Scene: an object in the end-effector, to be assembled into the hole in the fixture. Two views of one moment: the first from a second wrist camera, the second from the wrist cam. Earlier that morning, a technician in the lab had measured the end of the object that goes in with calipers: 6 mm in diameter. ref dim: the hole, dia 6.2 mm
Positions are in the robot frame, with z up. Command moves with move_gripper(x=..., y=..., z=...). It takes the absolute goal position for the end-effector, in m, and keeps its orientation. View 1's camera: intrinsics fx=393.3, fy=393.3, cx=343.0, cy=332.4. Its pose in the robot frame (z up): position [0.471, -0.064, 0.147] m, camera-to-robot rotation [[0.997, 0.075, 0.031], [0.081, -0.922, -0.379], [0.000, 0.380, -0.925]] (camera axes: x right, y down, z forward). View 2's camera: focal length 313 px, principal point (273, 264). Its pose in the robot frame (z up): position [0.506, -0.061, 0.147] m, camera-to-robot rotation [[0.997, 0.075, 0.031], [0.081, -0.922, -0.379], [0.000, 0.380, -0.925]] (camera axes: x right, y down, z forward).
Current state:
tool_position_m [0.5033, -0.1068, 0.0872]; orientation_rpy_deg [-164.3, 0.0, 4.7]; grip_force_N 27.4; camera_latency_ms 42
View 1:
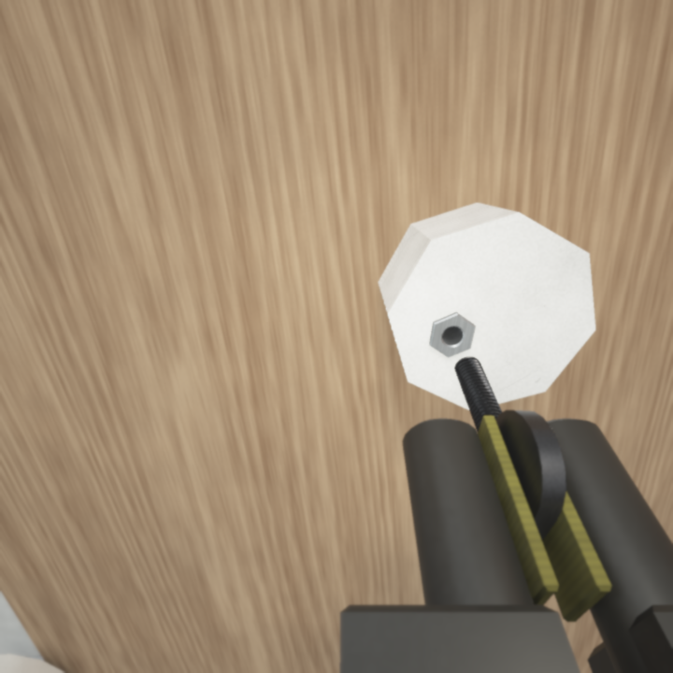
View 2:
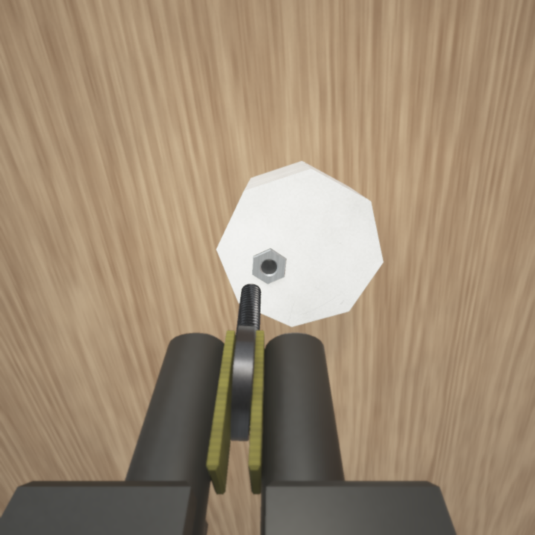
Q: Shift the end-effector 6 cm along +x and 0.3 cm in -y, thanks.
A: move_gripper(x=0.5633, y=-0.1098, z=0.0872)

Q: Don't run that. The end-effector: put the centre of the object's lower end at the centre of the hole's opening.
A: move_gripper(x=0.5084, y=-0.1114, z=0.0582)
